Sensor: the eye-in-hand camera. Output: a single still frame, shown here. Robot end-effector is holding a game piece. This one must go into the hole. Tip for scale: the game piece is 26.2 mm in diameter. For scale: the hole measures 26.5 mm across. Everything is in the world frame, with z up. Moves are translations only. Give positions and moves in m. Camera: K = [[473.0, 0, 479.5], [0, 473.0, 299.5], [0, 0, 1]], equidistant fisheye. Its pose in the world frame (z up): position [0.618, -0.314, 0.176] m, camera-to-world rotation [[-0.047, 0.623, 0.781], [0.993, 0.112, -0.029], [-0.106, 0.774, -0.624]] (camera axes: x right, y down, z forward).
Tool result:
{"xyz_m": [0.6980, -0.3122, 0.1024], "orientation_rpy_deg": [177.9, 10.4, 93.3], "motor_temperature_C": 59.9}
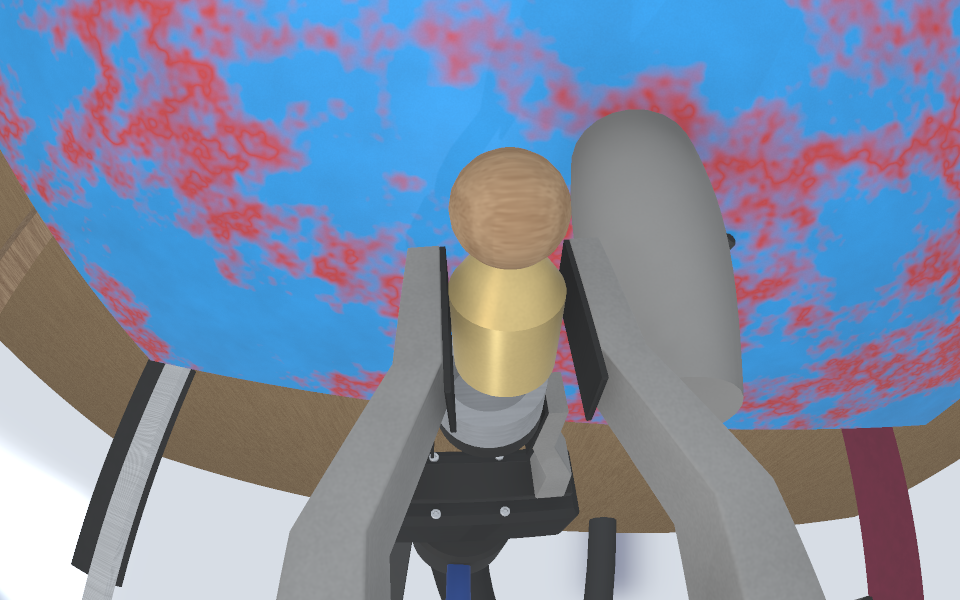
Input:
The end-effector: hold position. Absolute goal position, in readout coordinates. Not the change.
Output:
[0.6980, -0.3122, 0.1024]
